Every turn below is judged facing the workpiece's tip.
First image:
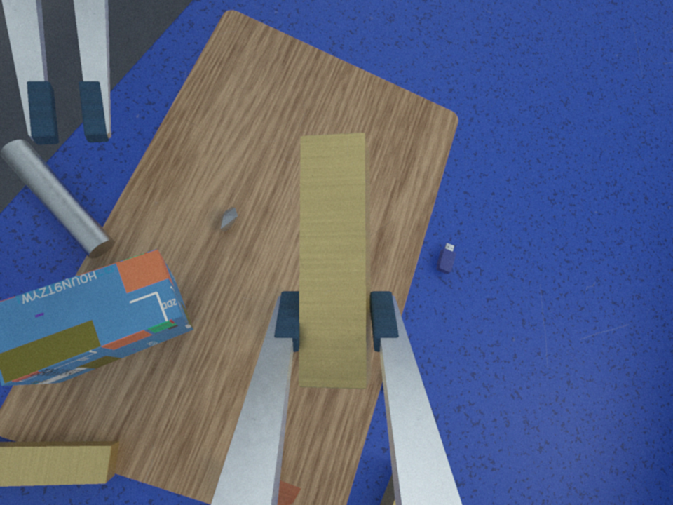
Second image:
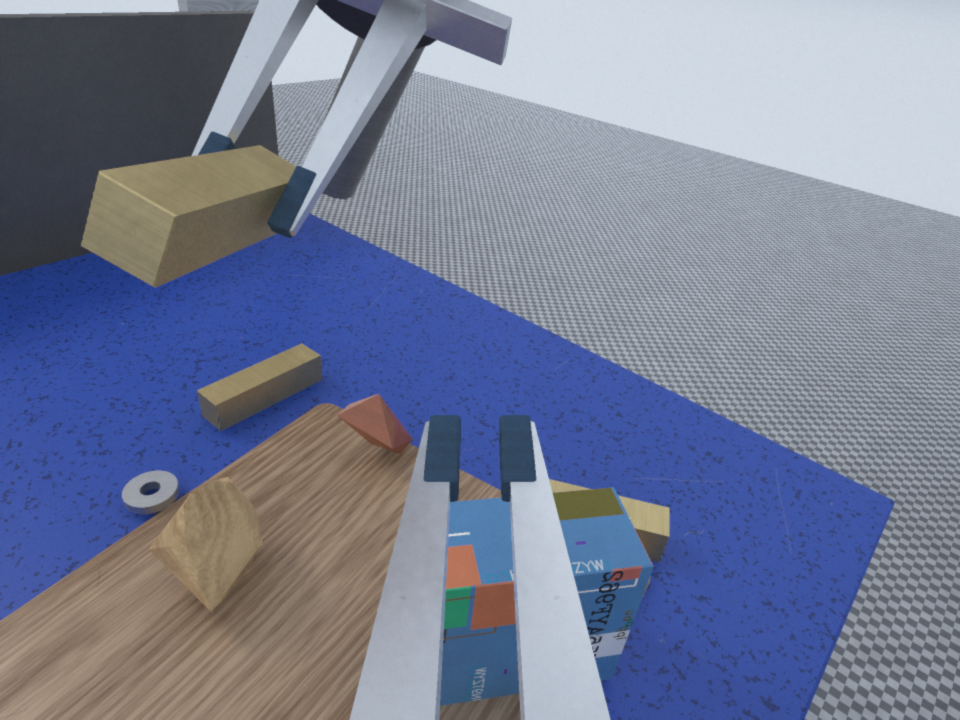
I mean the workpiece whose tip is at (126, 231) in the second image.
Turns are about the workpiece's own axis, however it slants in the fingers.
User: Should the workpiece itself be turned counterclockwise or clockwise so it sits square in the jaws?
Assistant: Counterclockwise
